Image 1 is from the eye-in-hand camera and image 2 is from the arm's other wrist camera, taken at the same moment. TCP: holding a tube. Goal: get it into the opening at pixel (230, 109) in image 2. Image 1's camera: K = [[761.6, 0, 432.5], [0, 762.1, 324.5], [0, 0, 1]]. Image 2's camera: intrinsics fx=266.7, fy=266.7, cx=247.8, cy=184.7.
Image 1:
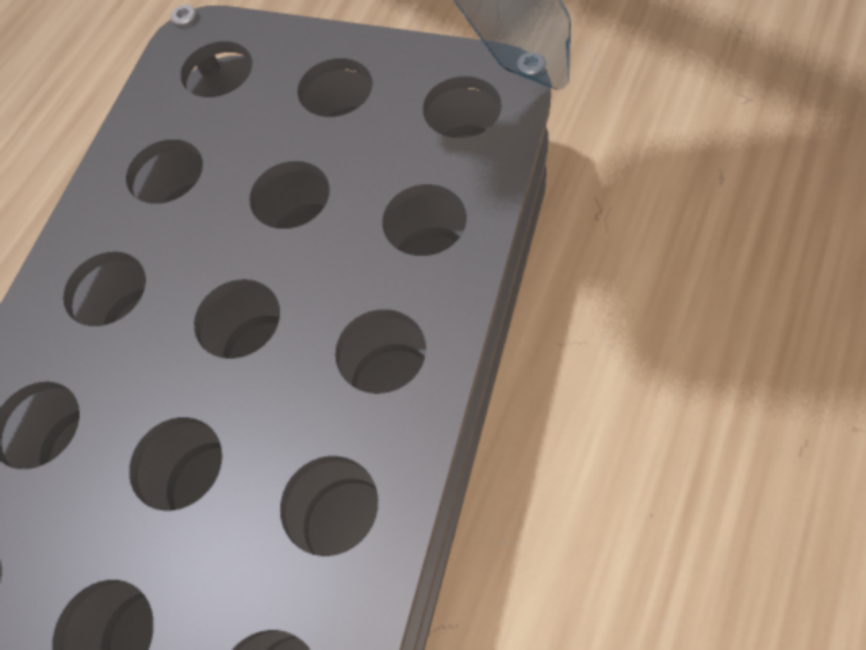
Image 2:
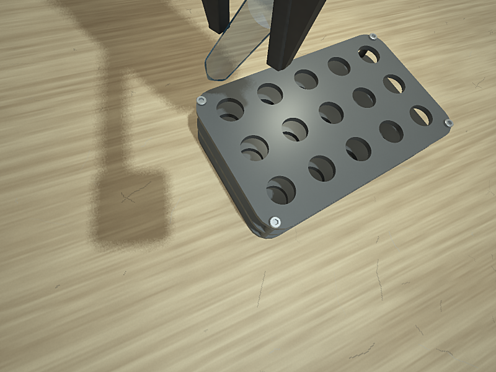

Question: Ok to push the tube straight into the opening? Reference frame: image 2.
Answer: No. Tilt the tube's rear end 19° left and 17° away from the camera, pivoting on its bottom. Move the tube 12.1 mm right and 14.1 mm towards the camera. Then slide it straight in.
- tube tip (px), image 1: [560, 81]
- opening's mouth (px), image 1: [461, 106]
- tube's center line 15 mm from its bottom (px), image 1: [526, 27]
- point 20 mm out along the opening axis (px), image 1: [454, 25]
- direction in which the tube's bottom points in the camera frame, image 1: [0.52, 0.35, 0.78]
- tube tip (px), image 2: [210, 77]
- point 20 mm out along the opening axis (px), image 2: [233, 83]
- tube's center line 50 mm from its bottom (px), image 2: [253, 23]
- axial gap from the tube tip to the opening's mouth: 7.2 mm
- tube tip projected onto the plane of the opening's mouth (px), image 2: [209, 86]
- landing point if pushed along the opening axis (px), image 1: [558, 108]

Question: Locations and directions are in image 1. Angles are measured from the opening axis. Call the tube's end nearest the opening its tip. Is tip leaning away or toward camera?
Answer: away

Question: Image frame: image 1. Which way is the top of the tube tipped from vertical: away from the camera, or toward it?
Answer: toward
